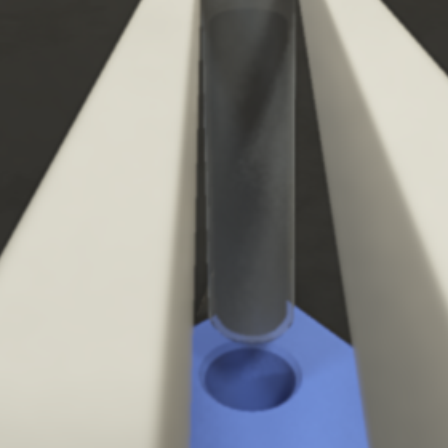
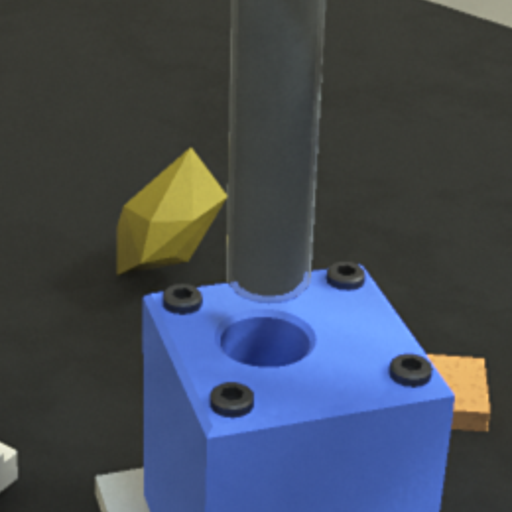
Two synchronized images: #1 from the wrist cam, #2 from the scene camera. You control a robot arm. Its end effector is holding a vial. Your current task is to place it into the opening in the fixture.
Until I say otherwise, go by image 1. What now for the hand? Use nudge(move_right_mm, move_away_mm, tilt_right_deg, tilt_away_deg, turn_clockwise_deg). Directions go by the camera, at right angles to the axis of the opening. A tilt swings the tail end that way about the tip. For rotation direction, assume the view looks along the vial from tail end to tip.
nudge(-0.2, -0.1, 0, -1, 0)
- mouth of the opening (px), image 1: [250, 373]
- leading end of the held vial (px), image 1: [251, 319]
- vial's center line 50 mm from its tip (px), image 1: [248, 28]
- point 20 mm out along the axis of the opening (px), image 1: [249, 268]
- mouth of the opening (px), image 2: [265, 337]
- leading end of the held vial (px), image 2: [268, 282]
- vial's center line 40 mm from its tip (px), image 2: [276, 52]
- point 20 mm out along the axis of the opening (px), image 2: [270, 232]
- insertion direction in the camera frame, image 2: [-0.04, 0.86, 0.51]
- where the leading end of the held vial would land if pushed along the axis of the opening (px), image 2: [265, 336]
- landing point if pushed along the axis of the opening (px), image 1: [251, 373]
